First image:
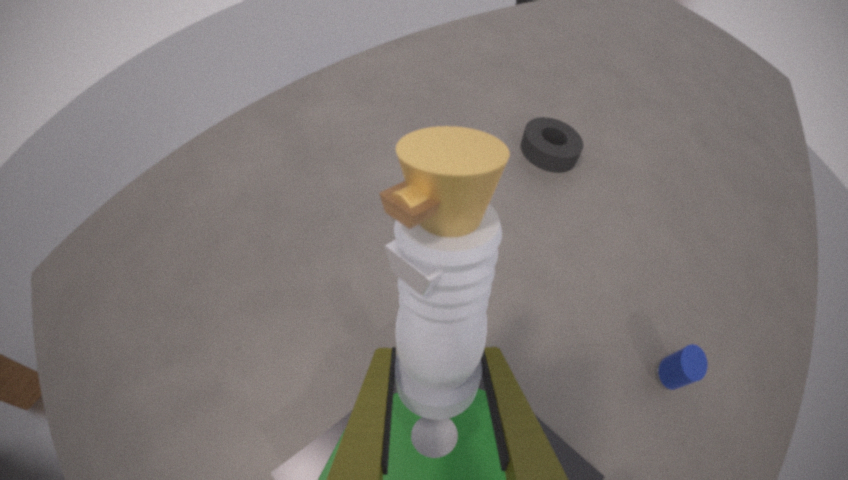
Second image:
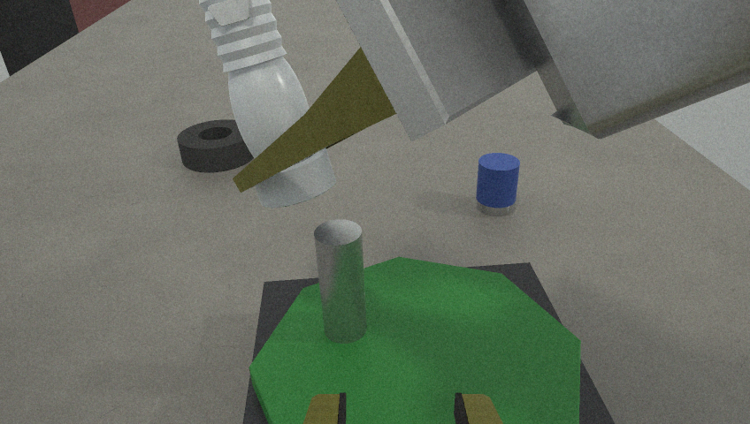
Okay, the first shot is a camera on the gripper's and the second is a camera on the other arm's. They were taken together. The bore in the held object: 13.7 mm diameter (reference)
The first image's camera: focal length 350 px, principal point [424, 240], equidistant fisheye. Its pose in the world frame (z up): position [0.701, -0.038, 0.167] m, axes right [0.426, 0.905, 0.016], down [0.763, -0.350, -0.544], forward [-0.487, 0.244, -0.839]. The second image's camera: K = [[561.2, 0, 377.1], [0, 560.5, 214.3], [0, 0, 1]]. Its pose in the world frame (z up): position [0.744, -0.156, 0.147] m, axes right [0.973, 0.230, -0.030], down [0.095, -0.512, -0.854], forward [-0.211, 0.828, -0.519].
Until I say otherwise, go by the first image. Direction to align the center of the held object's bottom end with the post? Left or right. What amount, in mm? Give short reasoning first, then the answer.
Leading end at [437, 382], post at [434, 435]
Gap along the axis ≈ 7.7 mm
Pushed straight on, it lands at [435, 387]
Its miss has a component of 1.7 px right
Scale that way ≈ 3.49 px/mm
Offset = 1.7 / 3.49 = 0.5 mm
So: left, 0.5 mm
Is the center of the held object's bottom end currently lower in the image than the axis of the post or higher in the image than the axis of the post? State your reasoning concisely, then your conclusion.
Leading end at [437, 382], post at [434, 435]
Gap along the axis ≈ 7.7 mm
Pushed straight on, it lands at [435, 387]
Its miss has a component of 48.7 px up in the image
Scale that way ≈ 3.35 px/mm
Offset = 48.7 / 3.35 = 14.5 mm
So: higher
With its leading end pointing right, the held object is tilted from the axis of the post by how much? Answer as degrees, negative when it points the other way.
1
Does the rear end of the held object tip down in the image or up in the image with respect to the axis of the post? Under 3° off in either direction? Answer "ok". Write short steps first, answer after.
Leading end at [437, 382]
50 mm back along its center line: [447, 244]
If it were straight, that would be at [455, 322]
The difference has a component of 84.9 px up in the image
At about 5.97 px/mm, that's 84.9 / 5.97 = 14.2 mm
Its rear end leans asin(14.2 / 50) = 16° that way, so its leading end points down in the image
So: up
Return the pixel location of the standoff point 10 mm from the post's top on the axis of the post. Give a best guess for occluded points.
[436, 435]
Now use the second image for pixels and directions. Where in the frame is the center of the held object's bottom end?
[298, 191]
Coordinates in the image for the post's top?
[337, 231]
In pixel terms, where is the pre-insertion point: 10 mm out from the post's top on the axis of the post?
[335, 200]
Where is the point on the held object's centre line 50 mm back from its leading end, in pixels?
[237, 9]
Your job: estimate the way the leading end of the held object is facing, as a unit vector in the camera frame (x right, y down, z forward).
[0.26, 0.90, 0.35]
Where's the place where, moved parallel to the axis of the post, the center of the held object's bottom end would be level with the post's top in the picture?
[301, 215]
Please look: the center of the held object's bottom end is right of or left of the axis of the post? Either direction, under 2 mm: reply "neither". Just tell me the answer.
left
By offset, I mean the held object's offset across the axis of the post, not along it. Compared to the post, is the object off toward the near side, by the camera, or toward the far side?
Toward the far side, 10.9 mm.
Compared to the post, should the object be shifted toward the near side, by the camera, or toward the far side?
Toward the near side, 10.9 mm.
